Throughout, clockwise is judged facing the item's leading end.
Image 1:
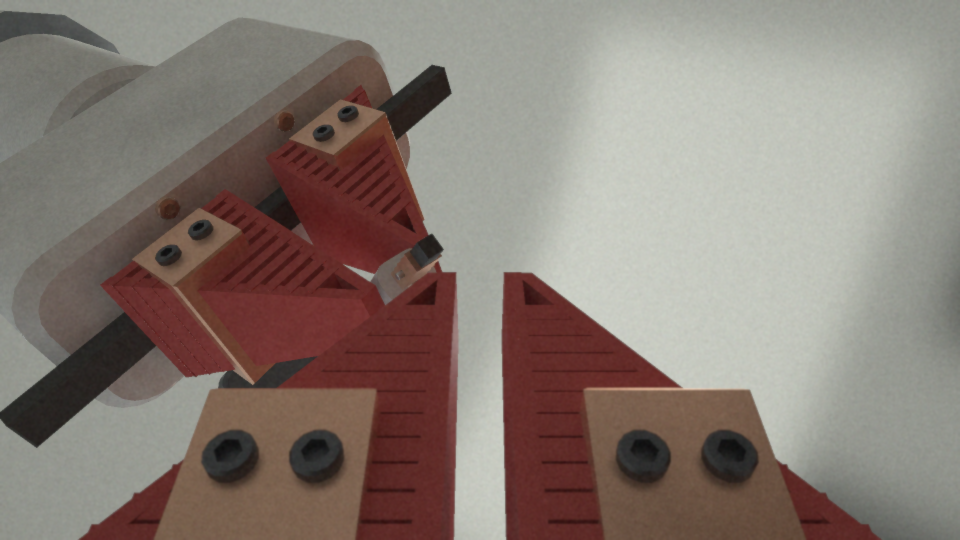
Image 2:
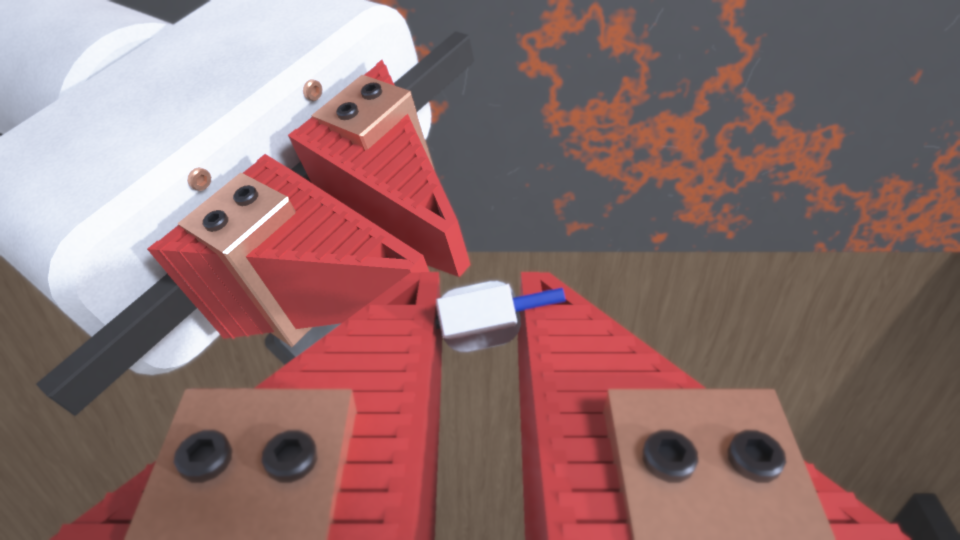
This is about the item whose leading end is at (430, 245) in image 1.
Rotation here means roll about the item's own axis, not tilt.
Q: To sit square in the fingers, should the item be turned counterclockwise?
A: yes
